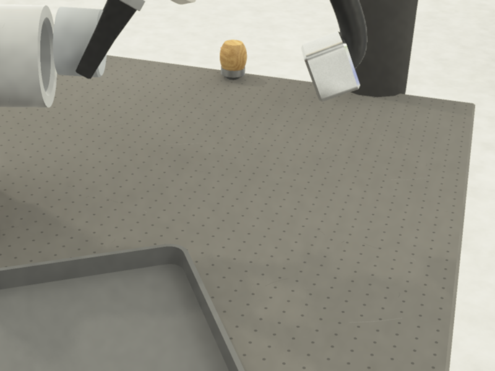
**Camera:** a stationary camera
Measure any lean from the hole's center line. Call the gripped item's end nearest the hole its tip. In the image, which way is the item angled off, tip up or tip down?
Tip up
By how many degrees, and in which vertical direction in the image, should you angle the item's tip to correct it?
3° down
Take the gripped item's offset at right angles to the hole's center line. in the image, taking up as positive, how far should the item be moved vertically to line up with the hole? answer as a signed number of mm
-8.2 mm
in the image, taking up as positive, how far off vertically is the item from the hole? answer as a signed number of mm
+8.2 mm
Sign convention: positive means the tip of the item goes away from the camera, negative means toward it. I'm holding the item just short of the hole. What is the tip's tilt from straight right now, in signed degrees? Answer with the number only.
2
